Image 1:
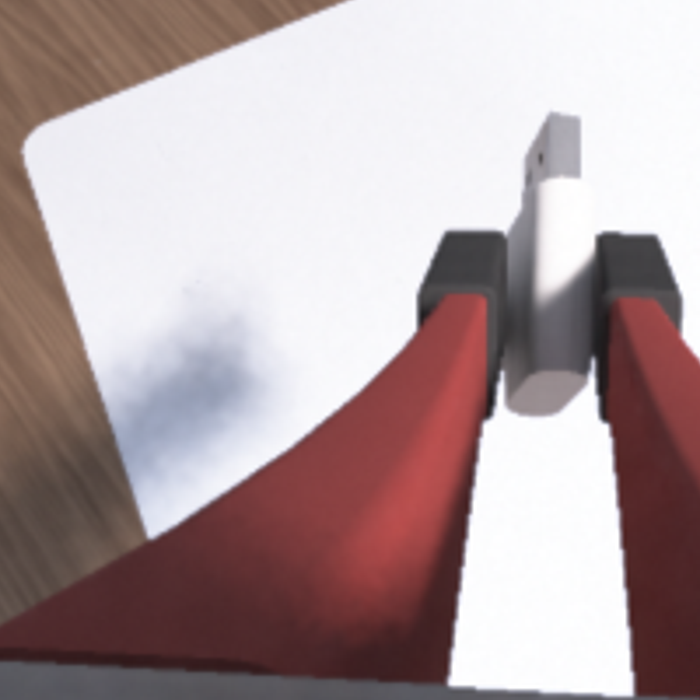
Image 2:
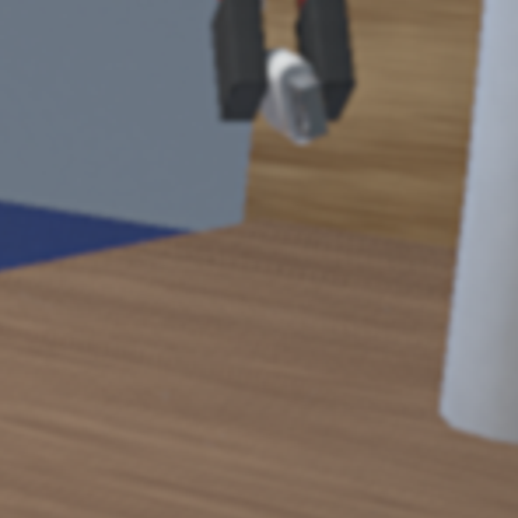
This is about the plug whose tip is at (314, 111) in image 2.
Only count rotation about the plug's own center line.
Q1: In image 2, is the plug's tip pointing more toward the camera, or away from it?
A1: Toward
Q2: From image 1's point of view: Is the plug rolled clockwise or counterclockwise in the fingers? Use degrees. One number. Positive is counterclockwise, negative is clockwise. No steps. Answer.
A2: -18
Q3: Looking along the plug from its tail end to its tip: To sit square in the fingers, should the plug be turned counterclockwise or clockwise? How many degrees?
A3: Counterclockwise, 18 degrees
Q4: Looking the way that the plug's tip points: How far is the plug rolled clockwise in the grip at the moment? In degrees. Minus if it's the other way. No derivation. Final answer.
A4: 18
